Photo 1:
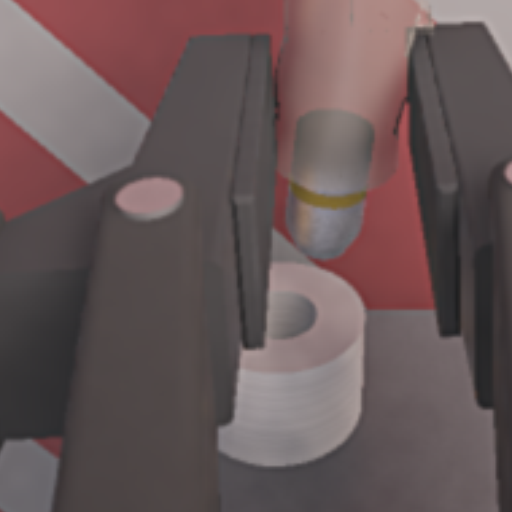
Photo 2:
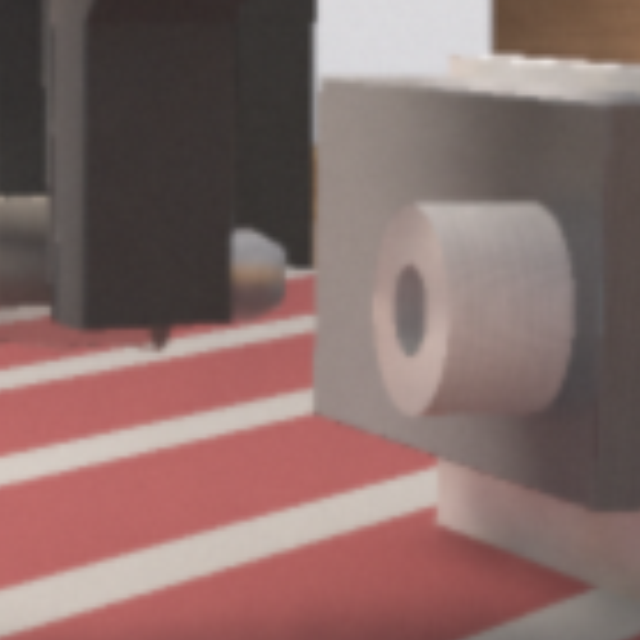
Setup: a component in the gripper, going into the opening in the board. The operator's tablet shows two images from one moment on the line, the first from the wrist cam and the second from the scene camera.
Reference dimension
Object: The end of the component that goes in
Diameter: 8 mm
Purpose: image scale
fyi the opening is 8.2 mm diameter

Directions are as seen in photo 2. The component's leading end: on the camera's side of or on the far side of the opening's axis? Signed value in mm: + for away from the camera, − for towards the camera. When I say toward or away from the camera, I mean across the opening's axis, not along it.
3.9
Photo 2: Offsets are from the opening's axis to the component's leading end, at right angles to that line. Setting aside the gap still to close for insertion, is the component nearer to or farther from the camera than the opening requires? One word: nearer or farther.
farther
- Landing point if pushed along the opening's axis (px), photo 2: (394, 275)
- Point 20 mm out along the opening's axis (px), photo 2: (194, 314)
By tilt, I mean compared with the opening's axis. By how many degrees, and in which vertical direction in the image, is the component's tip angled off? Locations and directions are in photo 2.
2° down
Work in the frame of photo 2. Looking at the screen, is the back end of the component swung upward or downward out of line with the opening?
upward
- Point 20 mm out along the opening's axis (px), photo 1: (282, 151)
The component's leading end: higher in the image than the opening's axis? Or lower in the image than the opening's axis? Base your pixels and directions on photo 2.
Higher
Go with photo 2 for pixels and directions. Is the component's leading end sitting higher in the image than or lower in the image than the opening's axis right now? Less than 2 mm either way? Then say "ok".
Higher
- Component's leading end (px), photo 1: (320, 243)
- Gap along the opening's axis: 10.9 mm
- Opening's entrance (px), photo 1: (280, 314)
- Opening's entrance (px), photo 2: (410, 310)
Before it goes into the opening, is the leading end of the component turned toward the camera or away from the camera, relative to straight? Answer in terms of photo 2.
toward
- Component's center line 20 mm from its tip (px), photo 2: (55, 272)
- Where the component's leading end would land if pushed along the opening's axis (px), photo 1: (318, 330)
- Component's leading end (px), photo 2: (279, 277)
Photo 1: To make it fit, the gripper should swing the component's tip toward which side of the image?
Right
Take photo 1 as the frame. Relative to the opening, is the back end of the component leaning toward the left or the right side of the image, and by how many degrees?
Toward the right side, 5 degrees
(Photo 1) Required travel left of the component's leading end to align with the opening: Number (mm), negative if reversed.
4.1
